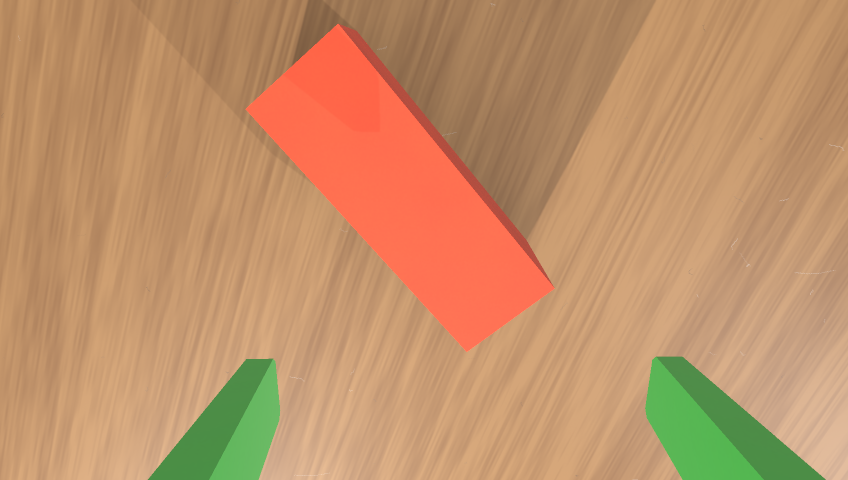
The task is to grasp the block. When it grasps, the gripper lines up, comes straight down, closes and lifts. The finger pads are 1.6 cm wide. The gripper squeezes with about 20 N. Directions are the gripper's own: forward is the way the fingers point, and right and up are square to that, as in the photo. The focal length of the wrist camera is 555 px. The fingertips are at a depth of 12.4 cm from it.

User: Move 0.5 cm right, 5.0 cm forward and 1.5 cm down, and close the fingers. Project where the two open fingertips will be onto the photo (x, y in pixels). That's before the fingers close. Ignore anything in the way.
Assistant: (336, 338) and (596, 337)

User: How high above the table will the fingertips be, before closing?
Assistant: 3.8 cm

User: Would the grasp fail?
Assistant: Yes
